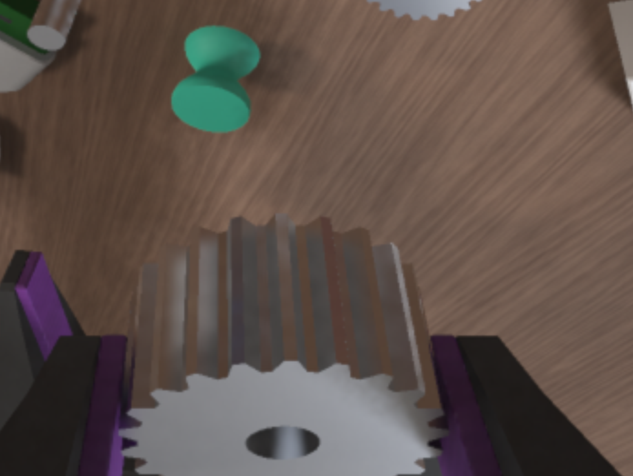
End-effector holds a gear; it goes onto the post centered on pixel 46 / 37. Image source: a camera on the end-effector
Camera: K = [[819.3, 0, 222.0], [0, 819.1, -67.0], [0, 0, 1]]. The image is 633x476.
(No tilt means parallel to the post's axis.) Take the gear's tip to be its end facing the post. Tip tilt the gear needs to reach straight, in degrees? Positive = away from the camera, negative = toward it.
-9°

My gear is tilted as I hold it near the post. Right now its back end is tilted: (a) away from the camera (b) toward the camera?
b

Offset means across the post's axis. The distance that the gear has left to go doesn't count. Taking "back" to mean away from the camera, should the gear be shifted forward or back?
back

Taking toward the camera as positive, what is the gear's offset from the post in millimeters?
9 mm

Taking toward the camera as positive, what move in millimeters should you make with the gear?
-9 mm

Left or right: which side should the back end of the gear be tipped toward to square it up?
Left

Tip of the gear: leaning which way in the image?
Left

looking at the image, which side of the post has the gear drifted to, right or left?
right

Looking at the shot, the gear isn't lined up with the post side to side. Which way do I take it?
Left

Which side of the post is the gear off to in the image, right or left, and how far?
Right, 33 mm
